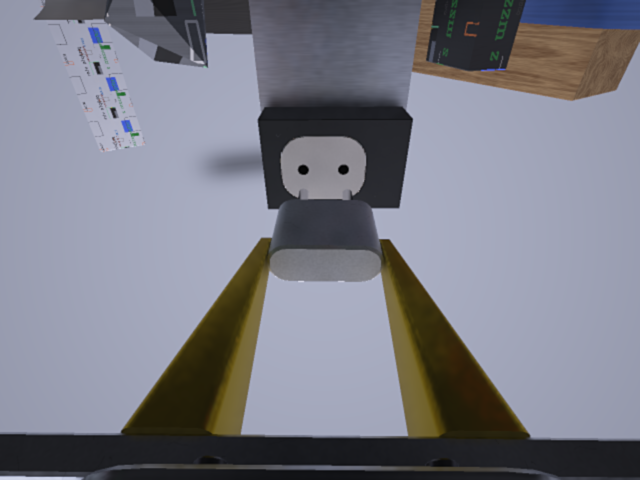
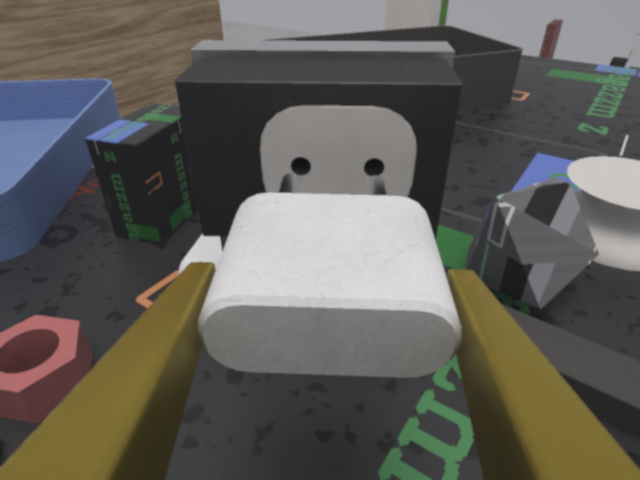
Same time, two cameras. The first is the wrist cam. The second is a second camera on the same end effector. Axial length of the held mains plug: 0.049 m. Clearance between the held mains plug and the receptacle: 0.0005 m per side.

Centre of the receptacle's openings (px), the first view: (323, 169)
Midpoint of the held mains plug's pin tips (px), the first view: (325, 192)
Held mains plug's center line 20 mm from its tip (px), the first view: (325, 217)
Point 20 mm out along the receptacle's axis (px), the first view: (323, 189)
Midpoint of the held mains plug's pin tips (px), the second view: (333, 182)
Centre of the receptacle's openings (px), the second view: (337, 166)
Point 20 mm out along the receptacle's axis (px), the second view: (335, 206)
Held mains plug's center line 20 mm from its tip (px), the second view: (331, 230)
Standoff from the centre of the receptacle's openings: 16 mm
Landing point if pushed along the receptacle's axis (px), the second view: (334, 152)
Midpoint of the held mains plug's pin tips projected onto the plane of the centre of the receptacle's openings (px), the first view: (325, 177)

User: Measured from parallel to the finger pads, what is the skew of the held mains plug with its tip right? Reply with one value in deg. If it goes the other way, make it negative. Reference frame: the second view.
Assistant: 0

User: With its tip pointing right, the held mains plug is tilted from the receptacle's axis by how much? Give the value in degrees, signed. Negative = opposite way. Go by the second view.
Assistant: -1

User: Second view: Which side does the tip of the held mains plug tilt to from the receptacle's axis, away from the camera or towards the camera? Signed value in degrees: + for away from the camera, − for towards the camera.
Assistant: 1

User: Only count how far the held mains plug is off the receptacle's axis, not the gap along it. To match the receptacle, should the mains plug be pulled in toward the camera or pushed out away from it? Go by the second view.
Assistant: Pushed out

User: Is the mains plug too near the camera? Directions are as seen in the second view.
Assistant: Yes

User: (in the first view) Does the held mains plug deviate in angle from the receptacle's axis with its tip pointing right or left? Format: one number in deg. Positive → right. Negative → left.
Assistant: 1
